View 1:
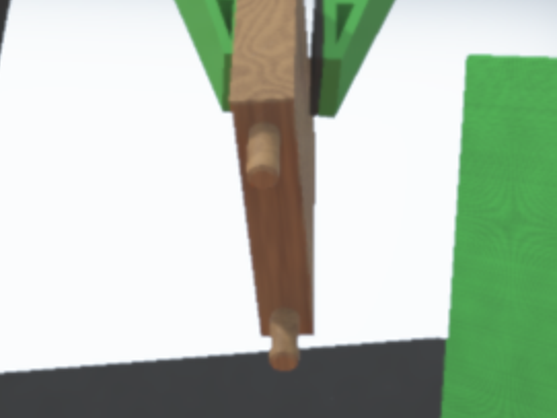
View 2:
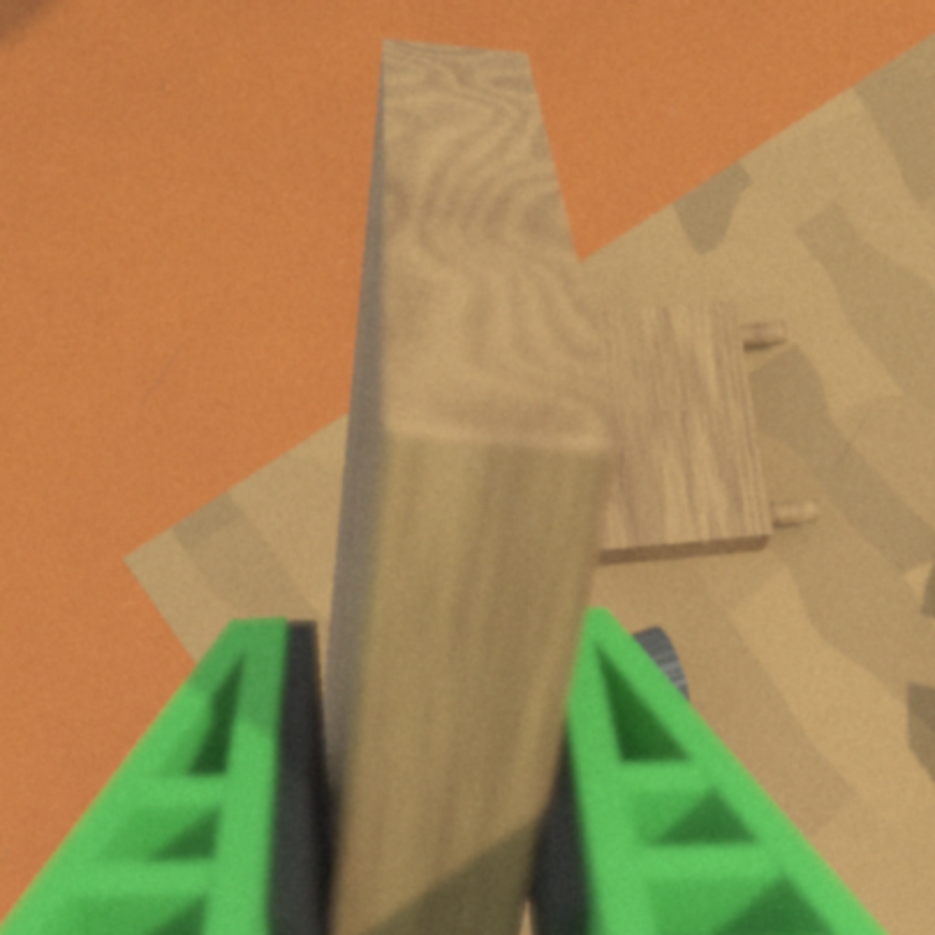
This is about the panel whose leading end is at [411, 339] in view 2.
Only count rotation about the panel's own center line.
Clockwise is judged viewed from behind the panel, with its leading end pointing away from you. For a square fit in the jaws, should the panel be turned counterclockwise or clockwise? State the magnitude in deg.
counterclockwise, 8°
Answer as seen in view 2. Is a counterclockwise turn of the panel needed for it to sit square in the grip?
yes
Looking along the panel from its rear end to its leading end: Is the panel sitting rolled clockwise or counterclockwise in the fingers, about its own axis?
clockwise
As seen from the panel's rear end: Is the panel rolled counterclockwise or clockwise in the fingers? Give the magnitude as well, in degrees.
clockwise, 8°
